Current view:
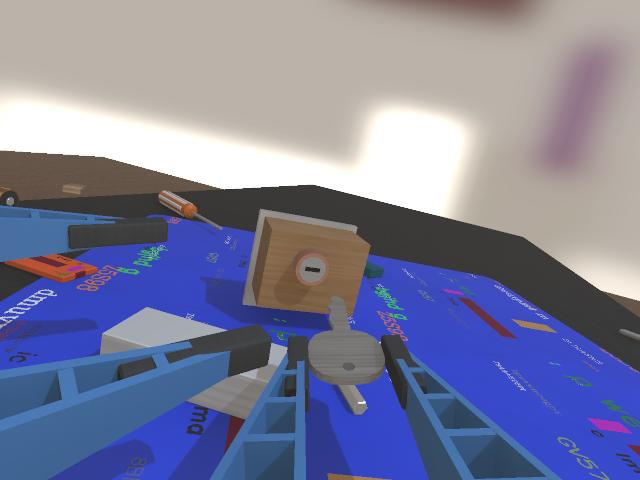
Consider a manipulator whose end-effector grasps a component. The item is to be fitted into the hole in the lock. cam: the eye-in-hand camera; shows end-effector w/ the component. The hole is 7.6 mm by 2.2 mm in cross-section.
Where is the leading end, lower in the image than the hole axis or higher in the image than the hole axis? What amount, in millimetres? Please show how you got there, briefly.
Leading end at (334, 297), hole at (312, 269)
Gap along the axis ≈ 28.7 mm
Pushed straight in, it lands at (318, 274)
Its miss has a component of 5.7 px down in the image
Scale that way ≈ 1.89 px/mm
Offset = 5.7 / 1.89 = 3.0 mm
Answer: lower, 3.0 mm

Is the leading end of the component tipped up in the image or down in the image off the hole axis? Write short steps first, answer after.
Leading end at (334, 297)
50 mm back along its center line: (350, 377)
If it were straight, that would be at (378, 361)
The difference has a component of 13.7 px down in the image
At about 2.77 px/mm, that's 13.7 / 2.77 = 4.9 mm
Its rear end leans asin(4.9 / 50) = 6° that way, so its leading end points up in the image
Answer: up

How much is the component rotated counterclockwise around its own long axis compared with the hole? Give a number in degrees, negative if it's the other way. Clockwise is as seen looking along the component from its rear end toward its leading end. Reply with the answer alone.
12

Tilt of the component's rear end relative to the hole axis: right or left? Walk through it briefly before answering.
Leading end at (334, 297)
50 mm back along its center line: (350, 377)
If it were straight, that would be at (378, 361)
The difference has a component of 26.9 px left
At about 3.03 px/mm, that's 26.9 / 3.03 = 8.9 mm
Its rear end leans asin(8.9 / 50) = 10° that way, so its leading end points right
Answer: left

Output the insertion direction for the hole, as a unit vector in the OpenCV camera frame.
[-0.24, -0.27, 0.93]

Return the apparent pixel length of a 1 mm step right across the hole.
2.0

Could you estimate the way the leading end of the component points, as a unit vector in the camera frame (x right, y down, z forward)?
[-0.07, -0.37, 0.93]

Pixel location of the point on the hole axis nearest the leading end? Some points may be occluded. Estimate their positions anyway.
(327, 292)

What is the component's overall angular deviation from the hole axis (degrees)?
12°
